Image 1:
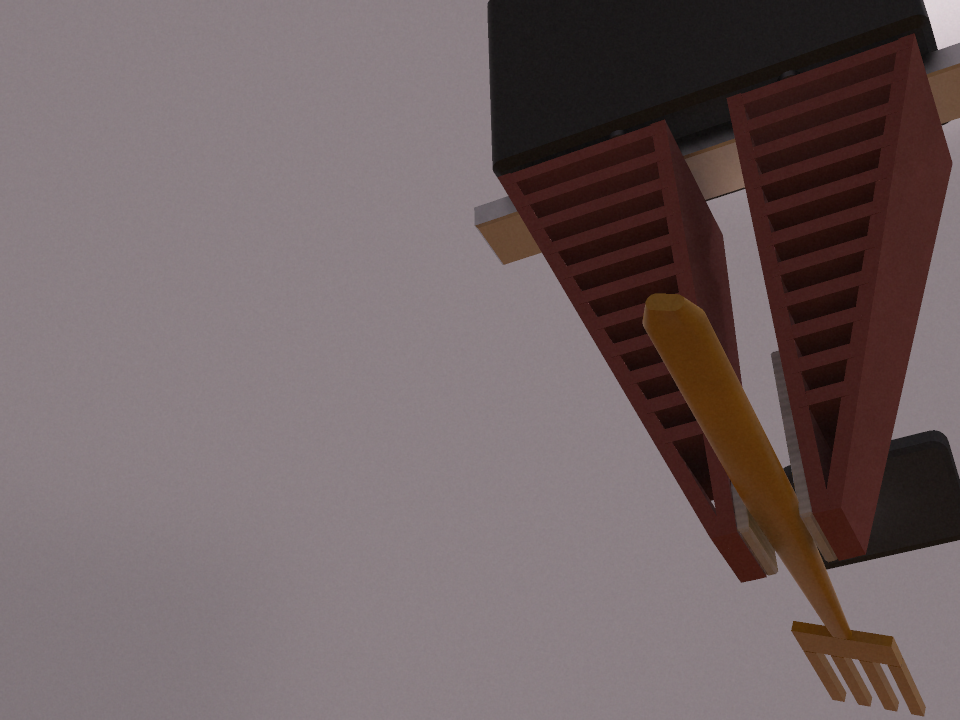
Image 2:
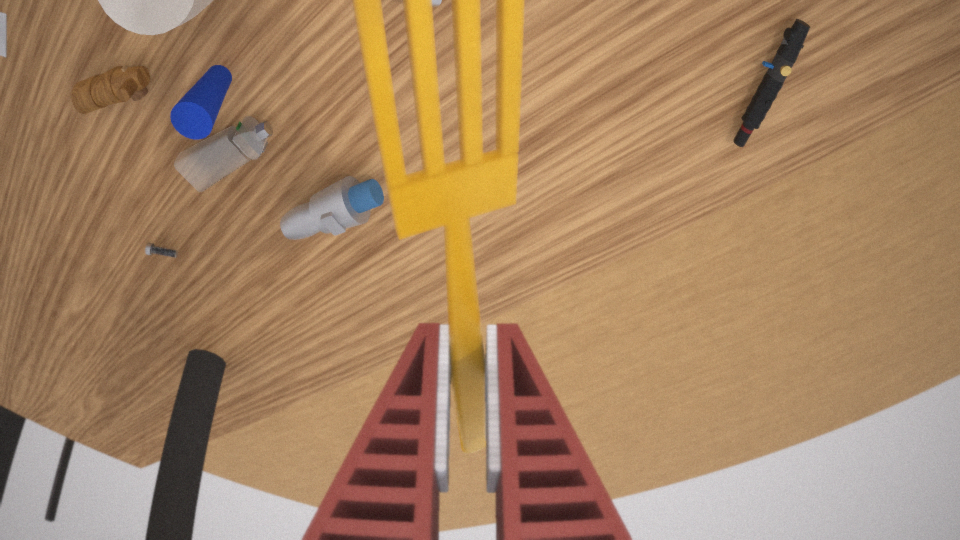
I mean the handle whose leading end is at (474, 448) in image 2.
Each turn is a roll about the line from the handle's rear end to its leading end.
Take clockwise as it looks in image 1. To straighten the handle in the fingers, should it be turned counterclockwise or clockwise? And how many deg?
21° counterclockwise
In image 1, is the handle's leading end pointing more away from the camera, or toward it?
Toward
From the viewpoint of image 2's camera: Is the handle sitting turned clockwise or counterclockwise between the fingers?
Counterclockwise
